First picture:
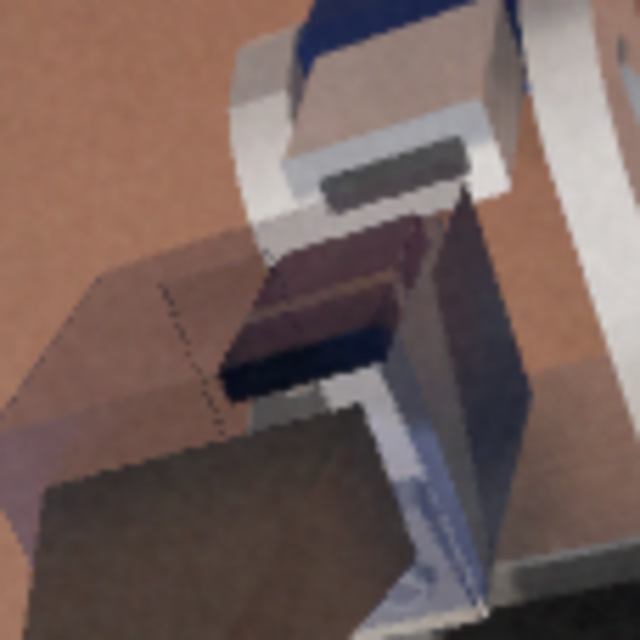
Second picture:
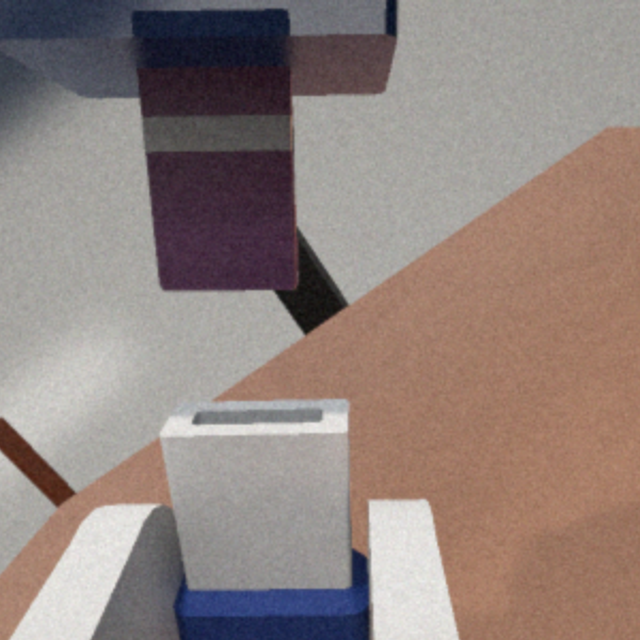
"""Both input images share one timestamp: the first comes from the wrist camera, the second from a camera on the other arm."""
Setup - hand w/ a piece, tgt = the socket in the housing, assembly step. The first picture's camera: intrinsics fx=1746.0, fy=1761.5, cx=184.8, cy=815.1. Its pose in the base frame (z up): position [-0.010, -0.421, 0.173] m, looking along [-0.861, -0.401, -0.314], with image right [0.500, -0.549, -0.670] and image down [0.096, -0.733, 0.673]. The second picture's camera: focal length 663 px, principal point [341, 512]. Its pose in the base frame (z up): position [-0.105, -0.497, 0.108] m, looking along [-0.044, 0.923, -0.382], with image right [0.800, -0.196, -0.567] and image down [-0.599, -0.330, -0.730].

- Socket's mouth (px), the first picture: [394, 176]
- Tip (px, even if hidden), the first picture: [353, 250]
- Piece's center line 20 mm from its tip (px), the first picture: [286, 394]
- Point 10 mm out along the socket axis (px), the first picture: [374, 259]
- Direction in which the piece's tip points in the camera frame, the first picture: [0.25, -0.63, 0.73]
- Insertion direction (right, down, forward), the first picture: [0.20, -0.75, 0.63]
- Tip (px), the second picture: [230, 289]
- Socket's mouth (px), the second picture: [258, 416]
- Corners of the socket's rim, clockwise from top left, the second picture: [196, 411], [323, 408], [322, 422], [189, 425]
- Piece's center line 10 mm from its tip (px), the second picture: [219, 132]
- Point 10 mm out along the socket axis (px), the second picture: [245, 286]
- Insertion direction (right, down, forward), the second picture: [0.03, 0.86, 0.52]
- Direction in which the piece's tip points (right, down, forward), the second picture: [0.01, 0.93, 0.37]
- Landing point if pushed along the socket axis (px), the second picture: [244, 413]
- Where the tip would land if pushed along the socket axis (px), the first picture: [373, 171]
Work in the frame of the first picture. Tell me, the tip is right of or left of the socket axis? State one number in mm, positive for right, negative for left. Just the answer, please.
-1
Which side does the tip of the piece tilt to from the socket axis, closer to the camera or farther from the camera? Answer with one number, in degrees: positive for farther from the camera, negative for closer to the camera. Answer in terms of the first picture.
9
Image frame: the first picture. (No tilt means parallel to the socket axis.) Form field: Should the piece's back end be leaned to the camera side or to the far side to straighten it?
The back end should be leaned 9° to the far side.
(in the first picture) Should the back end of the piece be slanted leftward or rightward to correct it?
It should be slanted rightward.
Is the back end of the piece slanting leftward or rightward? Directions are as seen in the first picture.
It slants leftward.
